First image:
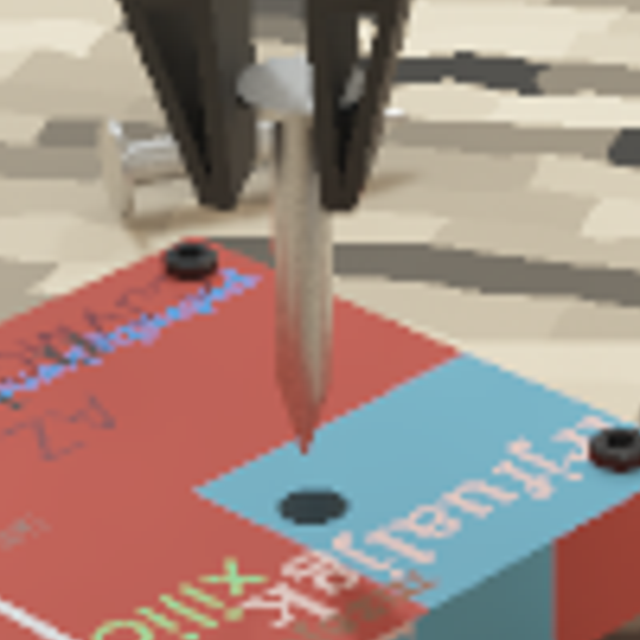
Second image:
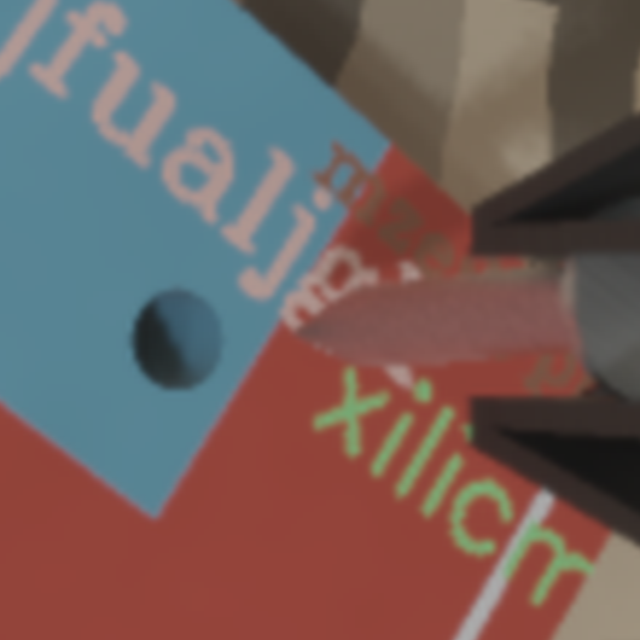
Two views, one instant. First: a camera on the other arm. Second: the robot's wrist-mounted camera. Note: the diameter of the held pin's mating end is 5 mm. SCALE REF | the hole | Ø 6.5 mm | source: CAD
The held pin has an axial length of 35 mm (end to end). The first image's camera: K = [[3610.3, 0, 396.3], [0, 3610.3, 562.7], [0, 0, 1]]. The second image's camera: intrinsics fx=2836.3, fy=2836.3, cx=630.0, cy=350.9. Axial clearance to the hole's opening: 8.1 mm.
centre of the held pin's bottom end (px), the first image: (304, 451)
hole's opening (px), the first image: (312, 506)
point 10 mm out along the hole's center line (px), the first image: (307, 409)
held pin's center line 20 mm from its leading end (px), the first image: (302, 249)
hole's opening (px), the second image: (177, 340)
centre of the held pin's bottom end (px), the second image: (299, 332)
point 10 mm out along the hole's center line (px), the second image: (256, 339)
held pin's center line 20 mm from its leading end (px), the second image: (485, 315)
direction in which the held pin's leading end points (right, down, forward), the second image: [-0.62, 0.04, 0.78]
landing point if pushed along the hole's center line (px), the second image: (235, 333)
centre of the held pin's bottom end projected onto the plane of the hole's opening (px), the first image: (309, 530)

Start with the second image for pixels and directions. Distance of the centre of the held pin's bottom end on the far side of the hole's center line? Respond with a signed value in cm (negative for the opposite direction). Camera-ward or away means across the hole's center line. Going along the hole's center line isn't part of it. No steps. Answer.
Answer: 0.4

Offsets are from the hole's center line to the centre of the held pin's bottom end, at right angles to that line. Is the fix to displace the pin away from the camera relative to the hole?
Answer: No

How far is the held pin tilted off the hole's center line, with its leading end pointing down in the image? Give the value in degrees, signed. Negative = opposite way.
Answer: 2.5

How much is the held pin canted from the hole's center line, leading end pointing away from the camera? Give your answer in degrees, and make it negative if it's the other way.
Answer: -1.3
